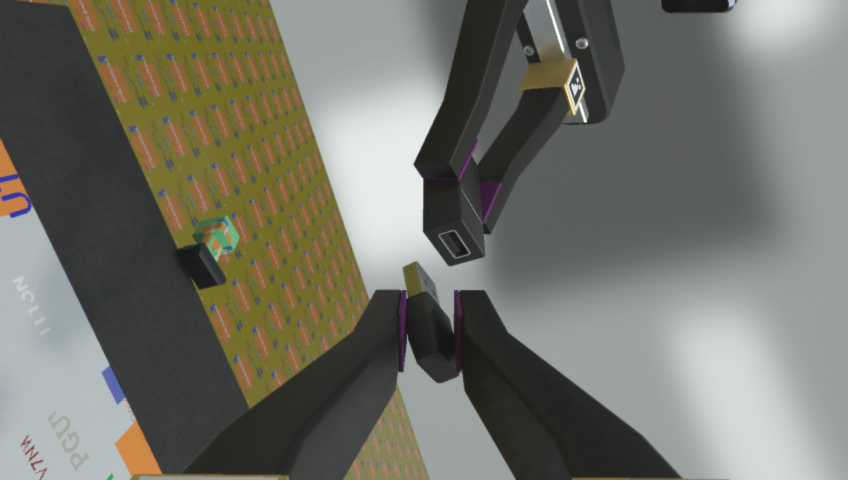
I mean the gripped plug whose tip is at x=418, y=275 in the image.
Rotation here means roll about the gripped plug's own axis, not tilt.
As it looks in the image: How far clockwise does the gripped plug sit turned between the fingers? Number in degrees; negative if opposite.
-25.2

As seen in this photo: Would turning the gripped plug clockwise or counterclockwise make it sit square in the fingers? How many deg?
clockwise, 25.2°

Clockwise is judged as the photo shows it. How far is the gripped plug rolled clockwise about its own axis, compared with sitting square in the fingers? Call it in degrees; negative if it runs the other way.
-25.2
